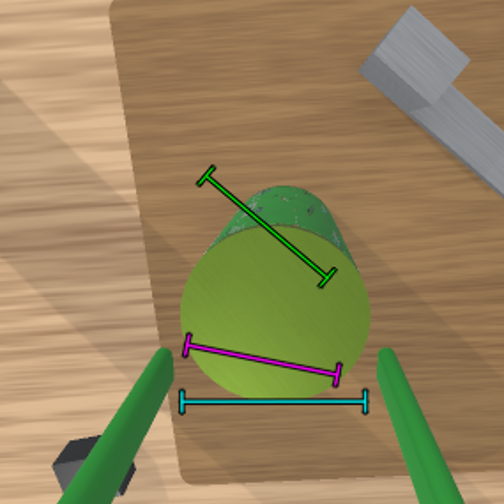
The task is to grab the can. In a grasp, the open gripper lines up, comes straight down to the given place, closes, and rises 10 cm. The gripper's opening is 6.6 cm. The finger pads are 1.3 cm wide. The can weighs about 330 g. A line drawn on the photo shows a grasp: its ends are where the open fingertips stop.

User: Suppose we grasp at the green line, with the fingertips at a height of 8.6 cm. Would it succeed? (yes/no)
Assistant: no
